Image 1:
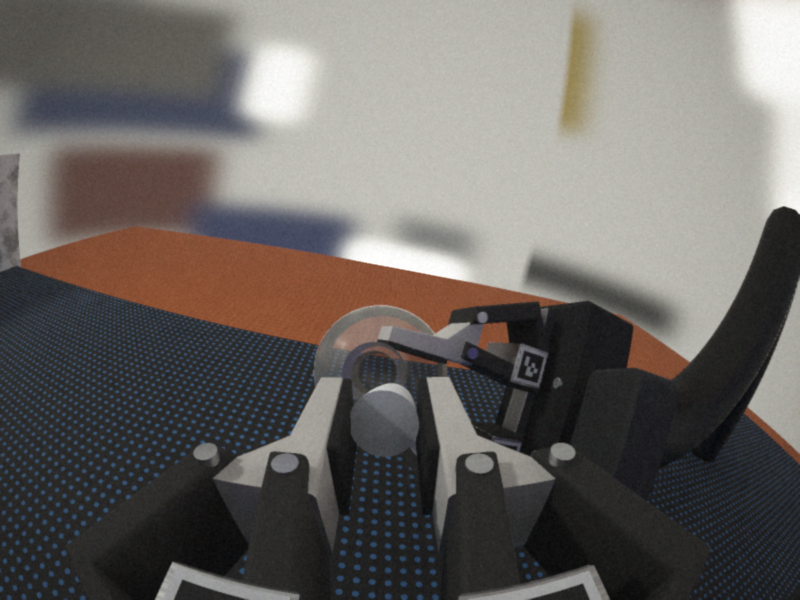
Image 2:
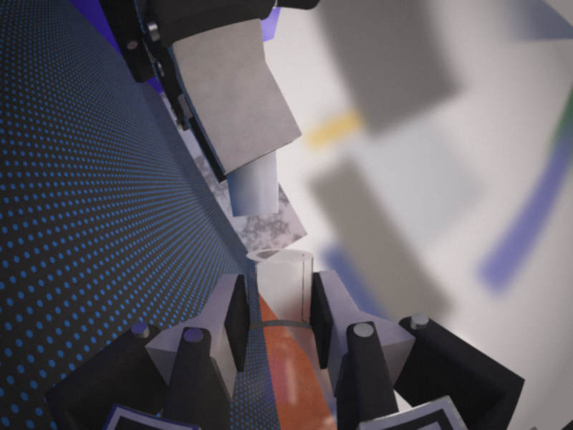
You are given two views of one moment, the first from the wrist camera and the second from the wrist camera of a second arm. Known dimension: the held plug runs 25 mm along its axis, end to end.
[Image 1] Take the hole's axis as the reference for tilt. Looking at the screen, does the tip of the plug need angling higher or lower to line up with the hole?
Lower
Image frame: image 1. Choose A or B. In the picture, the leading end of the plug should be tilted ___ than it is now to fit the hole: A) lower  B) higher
A
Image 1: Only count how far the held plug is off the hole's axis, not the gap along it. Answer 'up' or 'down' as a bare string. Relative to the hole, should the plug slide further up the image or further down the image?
up
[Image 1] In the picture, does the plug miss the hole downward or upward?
It misses downward in the picture.
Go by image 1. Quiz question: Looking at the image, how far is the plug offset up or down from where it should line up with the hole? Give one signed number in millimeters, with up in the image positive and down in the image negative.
-9.5 mm
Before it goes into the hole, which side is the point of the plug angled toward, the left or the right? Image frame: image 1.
It's angled toward the right.
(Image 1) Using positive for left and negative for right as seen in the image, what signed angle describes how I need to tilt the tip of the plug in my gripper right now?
4°
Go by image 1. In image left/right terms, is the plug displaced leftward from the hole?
No
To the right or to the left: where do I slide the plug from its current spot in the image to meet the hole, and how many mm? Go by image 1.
To the left, 6.1 mm
